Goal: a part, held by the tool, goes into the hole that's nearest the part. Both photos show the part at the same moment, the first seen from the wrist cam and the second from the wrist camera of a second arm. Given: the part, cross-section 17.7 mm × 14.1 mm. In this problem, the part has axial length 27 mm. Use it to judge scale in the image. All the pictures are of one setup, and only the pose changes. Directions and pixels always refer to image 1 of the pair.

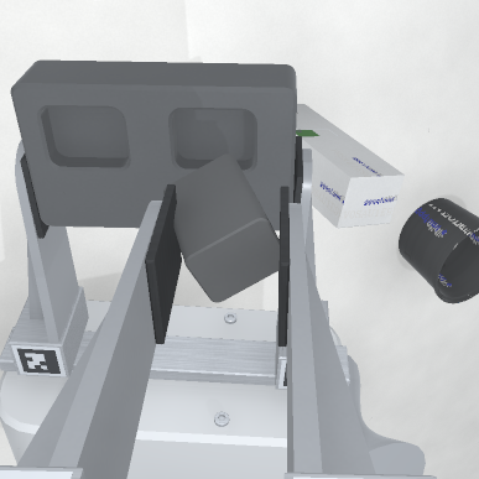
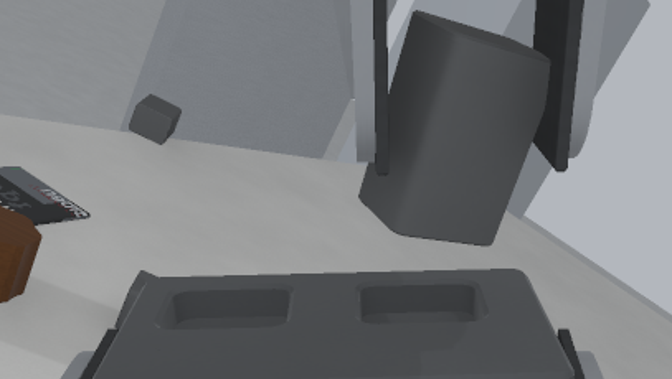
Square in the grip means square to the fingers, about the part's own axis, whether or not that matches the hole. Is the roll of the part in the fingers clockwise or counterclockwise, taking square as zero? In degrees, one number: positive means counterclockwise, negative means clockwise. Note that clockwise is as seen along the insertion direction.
24

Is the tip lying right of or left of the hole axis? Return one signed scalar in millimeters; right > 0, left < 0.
1

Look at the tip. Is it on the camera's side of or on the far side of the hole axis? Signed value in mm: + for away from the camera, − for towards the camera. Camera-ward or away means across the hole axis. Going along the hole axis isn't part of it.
5

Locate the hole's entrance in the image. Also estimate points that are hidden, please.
(213, 141)

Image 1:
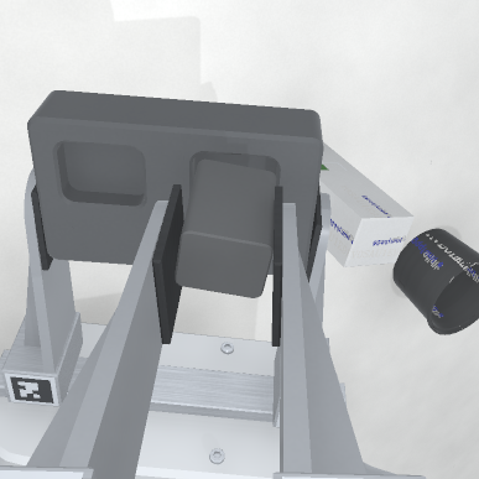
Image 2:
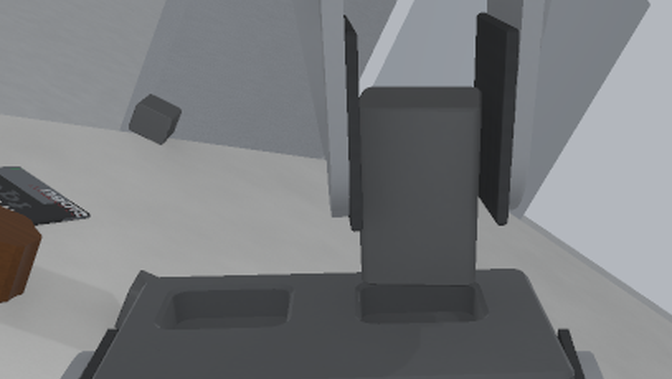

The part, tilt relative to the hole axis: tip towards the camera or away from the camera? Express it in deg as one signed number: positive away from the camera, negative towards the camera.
-2

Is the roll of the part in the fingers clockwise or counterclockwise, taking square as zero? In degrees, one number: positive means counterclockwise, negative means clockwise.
-11

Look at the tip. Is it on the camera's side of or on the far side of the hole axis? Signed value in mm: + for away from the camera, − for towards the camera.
-2

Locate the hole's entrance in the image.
(234, 186)

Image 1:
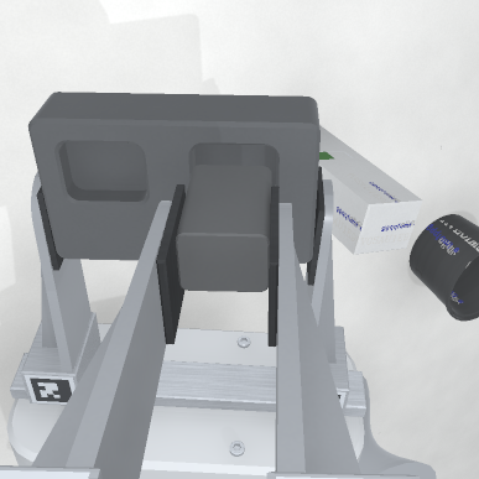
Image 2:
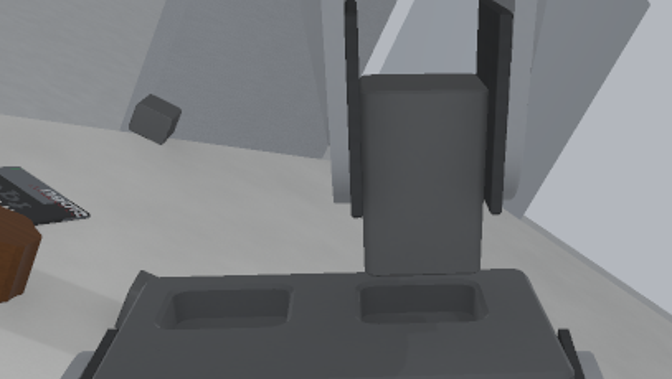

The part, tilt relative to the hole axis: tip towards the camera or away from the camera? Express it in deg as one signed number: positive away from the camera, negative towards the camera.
0

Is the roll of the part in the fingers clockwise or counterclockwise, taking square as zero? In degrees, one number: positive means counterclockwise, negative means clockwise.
0

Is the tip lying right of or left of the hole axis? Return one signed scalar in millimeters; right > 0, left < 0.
0

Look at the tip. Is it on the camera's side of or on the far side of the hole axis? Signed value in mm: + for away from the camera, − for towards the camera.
0

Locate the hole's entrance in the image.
(234, 176)

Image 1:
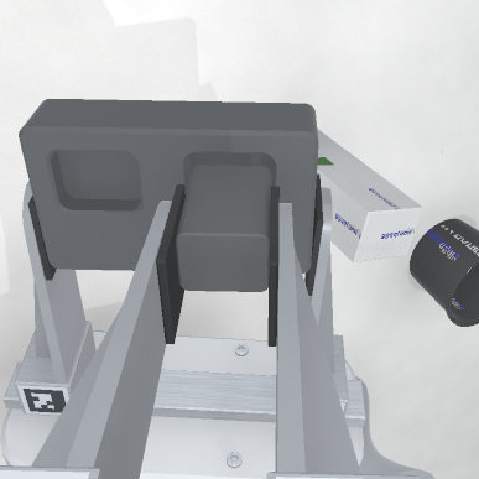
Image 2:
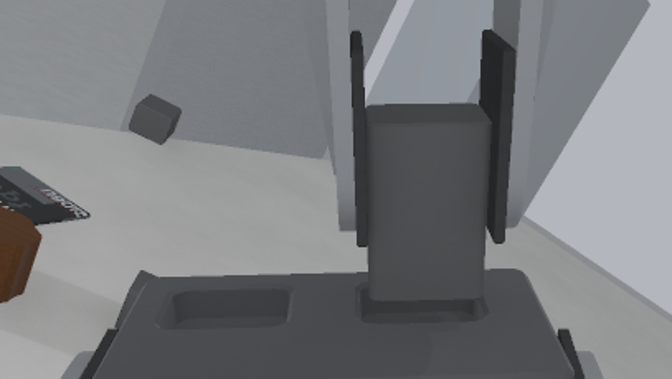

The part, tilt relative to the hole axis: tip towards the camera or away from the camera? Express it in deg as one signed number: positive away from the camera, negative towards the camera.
0

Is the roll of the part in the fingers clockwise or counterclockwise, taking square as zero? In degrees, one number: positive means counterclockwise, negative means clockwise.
0

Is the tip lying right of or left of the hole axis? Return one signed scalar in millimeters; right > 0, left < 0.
1

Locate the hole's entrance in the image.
(230, 185)
